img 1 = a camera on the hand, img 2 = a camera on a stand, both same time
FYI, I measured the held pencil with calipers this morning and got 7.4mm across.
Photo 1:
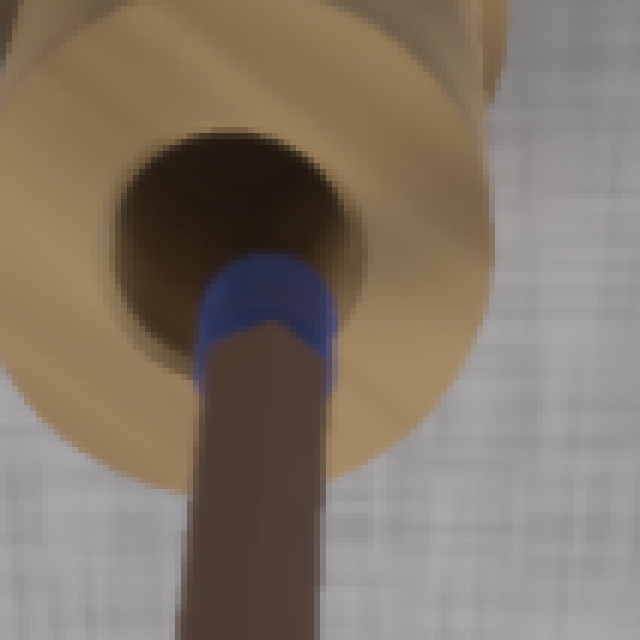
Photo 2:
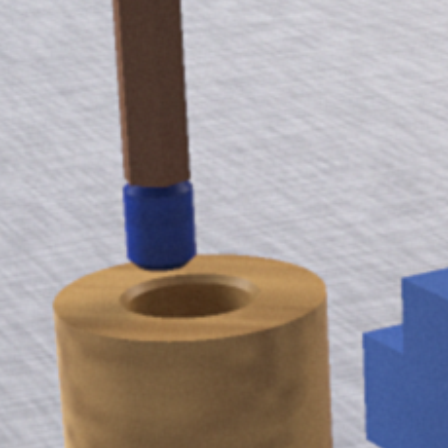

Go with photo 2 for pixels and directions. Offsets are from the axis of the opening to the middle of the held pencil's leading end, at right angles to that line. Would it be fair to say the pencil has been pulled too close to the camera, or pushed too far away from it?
pushed
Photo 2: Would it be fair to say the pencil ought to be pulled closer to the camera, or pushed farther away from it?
pulled
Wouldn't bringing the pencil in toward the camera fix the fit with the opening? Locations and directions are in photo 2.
Yes
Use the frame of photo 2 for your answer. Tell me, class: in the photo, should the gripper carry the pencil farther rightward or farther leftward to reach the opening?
It should carry it farther rightward.
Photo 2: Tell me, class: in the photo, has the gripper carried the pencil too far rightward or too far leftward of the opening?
It has carried it too far leftward.
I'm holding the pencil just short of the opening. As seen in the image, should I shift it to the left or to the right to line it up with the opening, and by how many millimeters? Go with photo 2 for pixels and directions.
To the right, 2.7 mm
